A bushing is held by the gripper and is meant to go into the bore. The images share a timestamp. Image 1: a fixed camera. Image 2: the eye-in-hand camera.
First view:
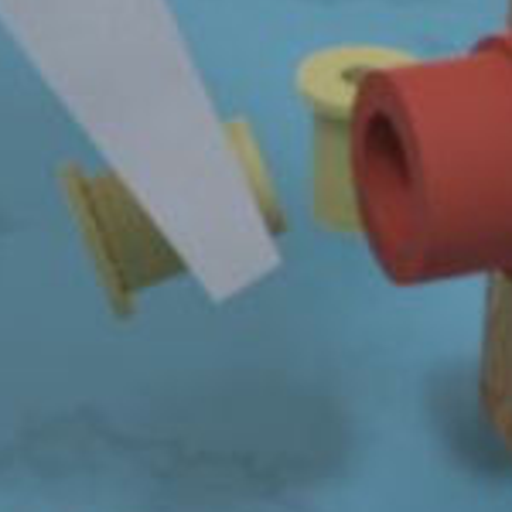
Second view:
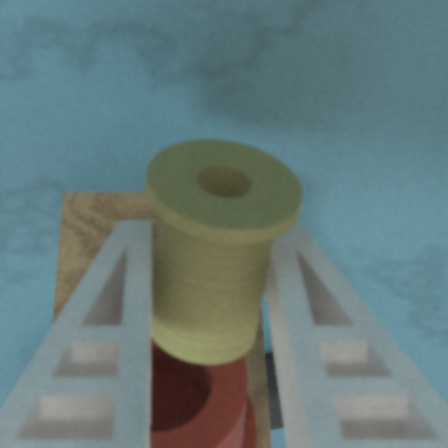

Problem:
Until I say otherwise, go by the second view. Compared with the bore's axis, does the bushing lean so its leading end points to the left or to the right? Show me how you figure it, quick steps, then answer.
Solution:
Leading end at x=201, y=324
20 mm back along its center line: x=222, y=197
If it were straight, that would be at x=204, y=235
The difference has a component of 18.1 px to the right
At about 8.19 px/mm, that's 18.1 / 8.19 = 2.2 mm
Its rear end leans asin(2.2 / 20) = 6° that way, so its leading end points to the left
Answer: left
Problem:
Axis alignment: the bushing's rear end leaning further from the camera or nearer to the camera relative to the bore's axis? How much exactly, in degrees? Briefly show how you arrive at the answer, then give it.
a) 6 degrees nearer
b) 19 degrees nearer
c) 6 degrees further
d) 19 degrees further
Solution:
Leading end at x=201, y=324
20 mm back along its center line: x=222, y=197
If it were straight, that would be at x=204, y=235
The difference has a component of 44.6 px further from the camera
At about 6.86 px/mm, that's 44.6 / 6.86 = 6.5 mm
Its rear end leans asin(6.5 / 20) = 19° that way, so its leading end points nearer to the camera
Answer: d
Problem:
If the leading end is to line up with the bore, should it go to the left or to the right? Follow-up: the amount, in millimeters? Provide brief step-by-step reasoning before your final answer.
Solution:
Leading end at x=201, y=324, bore at x=155, y=376
Gap along the axis ≈ 13.1 mm
Pushed straight in, it lands at x=199, y=374
Its miss has a component of 43.4 px to the right
Scale that way ≈ 7.19 px/mm
Offset = 43.4 / 7.19 = 6.0 mm
Answer: 6.0 mm left
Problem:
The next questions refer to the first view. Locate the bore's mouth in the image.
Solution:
x=387, y=179
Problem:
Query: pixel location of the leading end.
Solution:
x=264, y=174
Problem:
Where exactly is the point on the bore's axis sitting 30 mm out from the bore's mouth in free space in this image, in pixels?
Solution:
x=142, y=219
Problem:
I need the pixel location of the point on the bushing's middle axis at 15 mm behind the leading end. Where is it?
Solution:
x=146, y=221
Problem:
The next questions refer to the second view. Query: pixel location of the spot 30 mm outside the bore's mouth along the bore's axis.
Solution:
x=154, y=252
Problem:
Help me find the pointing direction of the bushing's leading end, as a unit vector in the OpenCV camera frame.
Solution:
[-0.12, 0.92, 0.38]
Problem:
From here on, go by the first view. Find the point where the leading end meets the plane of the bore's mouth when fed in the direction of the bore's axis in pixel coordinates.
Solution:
x=368, y=157
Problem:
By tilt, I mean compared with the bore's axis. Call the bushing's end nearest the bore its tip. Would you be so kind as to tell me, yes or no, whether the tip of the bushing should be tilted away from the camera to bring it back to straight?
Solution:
Yes
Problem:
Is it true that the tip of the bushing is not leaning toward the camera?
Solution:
No
